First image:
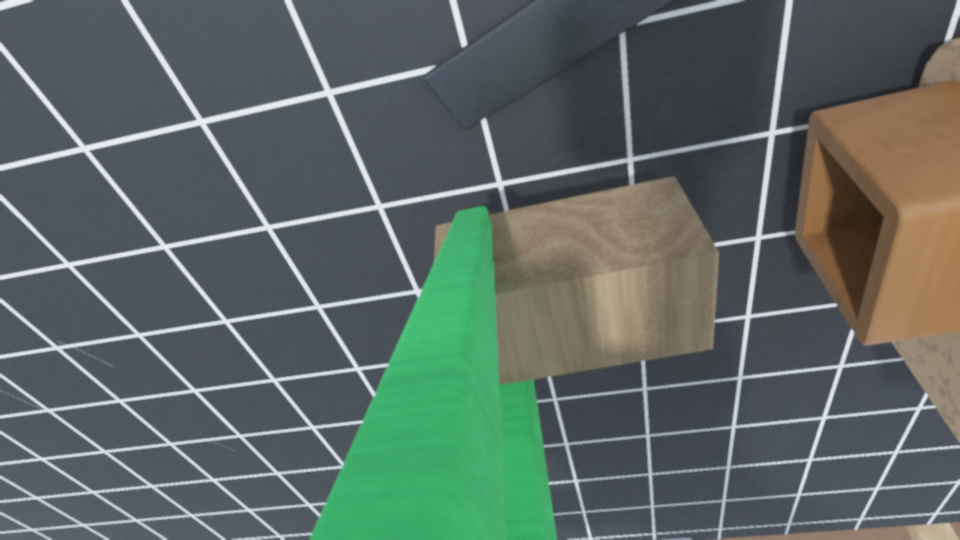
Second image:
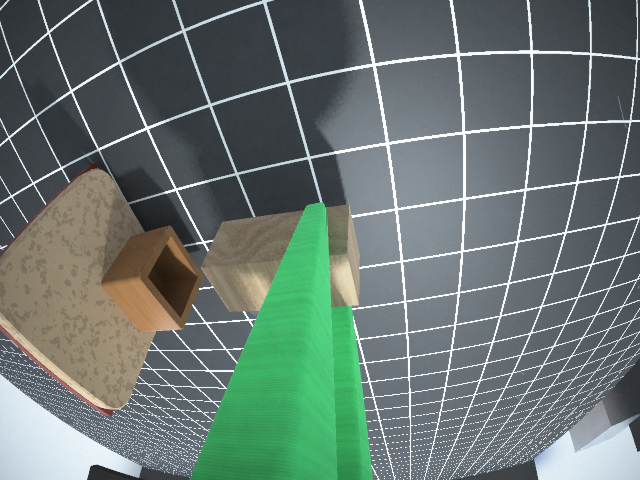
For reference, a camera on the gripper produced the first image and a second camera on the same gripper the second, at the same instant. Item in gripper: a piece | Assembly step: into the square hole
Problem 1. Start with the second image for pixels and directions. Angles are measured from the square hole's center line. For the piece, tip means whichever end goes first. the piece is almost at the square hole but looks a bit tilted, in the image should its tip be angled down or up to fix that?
its tip should be angled down.

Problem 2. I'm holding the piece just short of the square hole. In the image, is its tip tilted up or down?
Up

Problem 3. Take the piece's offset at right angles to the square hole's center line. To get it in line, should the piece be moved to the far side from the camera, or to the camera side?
To the far side from the camera, 2 mm.

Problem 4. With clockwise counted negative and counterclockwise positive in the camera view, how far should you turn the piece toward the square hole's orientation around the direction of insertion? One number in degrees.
-2°

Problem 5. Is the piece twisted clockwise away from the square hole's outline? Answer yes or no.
No
